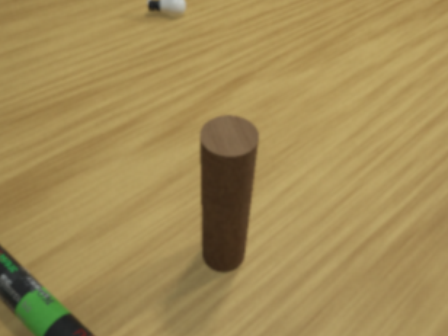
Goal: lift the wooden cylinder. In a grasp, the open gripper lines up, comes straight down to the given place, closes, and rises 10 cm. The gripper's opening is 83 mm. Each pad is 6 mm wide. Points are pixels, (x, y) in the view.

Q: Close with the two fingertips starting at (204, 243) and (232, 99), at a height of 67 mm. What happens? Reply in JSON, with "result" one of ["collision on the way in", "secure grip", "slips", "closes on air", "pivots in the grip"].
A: {"result": "secure grip"}
